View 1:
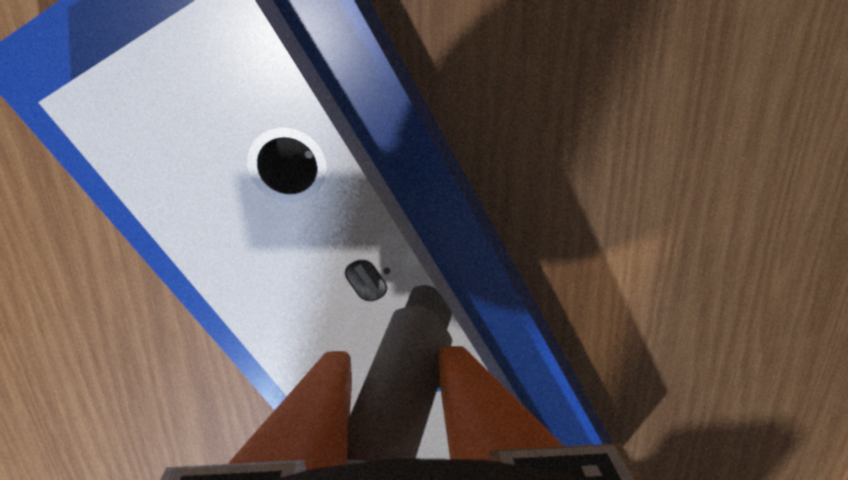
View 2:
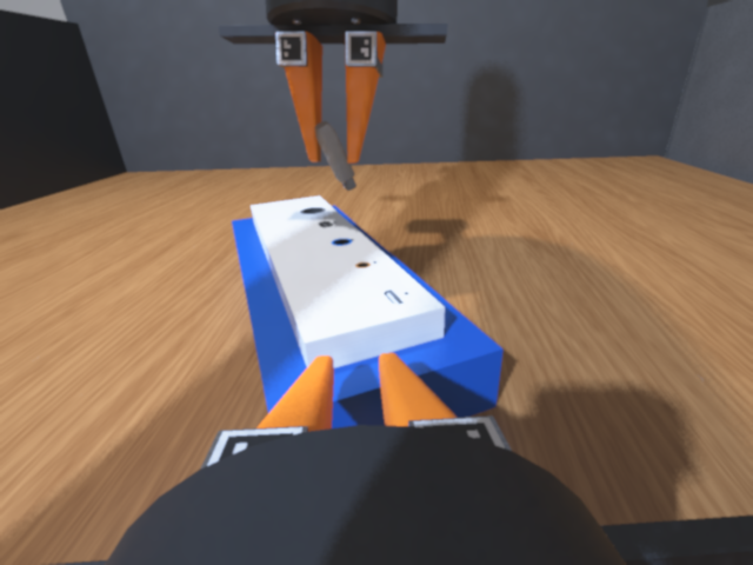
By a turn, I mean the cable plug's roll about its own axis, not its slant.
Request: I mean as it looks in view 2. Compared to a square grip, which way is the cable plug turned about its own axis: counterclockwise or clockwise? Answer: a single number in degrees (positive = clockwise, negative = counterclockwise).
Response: -30.8
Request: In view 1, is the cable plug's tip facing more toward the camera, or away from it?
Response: away
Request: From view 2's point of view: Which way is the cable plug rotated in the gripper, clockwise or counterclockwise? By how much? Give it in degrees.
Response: counterclockwise, 30.8 degrees
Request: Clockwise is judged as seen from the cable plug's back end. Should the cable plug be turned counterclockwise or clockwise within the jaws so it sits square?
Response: clockwise
